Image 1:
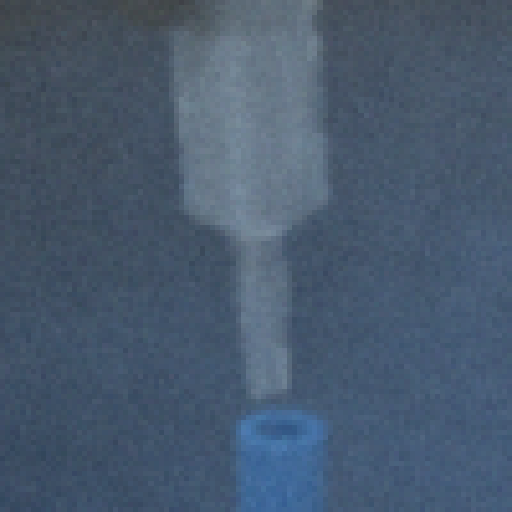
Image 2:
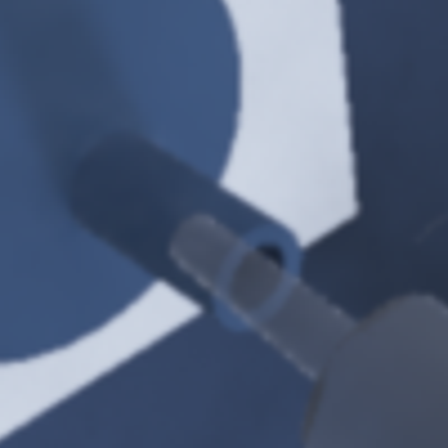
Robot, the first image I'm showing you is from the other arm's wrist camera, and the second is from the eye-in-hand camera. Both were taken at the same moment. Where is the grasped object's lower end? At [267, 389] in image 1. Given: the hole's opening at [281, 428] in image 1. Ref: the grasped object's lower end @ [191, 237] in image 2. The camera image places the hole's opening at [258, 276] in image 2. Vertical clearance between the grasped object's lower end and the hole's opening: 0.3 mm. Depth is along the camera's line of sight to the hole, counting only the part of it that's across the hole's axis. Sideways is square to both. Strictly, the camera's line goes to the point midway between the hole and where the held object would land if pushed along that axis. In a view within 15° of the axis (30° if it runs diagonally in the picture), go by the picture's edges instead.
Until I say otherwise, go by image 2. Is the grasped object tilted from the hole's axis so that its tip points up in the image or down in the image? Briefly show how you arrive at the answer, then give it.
Tip at [191, 237]
20 mm back along its center line: [361, 371]
If it were straight, that would be at [362, 349]
The difference has a component of 18.7 px down in the image
At about 14.51 px/mm, that's 18.7 / 14.51 = 1.3 mm
Its back end leans asin(1.3 / 20) = 4° that way, so its tip points up in the image
Final answer: up
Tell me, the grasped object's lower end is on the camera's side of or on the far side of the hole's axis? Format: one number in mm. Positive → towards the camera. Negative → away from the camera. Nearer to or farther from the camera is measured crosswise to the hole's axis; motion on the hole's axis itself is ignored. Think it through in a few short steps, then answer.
Image 2: tip at [191, 237], hole at [258, 276]
Image 1: tip at [267, 389], hole at [281, 428]
Let g be the gap along the axis, d the offset away from image 2's camera, and s the offset downward in image 2
s ≈ 0.3 mm
In image 2 it looks -6.1 mm out along the axis: 0.76 g + 0.65 d = -6.1
In image 1 it looks 4.2 mm out along the axis: 0.92 g - 0.4 d - 0.05 s = 4.2
Solving: g = 0.3 mm, d = -9.8 mm
Final answer: 9.8
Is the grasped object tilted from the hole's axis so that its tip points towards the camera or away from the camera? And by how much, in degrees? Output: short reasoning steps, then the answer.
Tip at [191, 237]
20 mm back along its center line: [361, 371]
If it were straight, that would be at [362, 349]
The difference has a component of 11.8 px away from the camera
At about 8.41 px/mm, that's 11.8 / 8.41 = 1.4 mm
Its back end leans asin(1.4 / 20) = 4° that way, so its tip points towards the camera
Final answer: towards, 4 degrees
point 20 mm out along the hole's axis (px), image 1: [281, 246]
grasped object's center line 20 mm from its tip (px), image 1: [256, 217]
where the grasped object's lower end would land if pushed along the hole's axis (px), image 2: [188, 235]
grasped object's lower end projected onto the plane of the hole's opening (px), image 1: [267, 392]
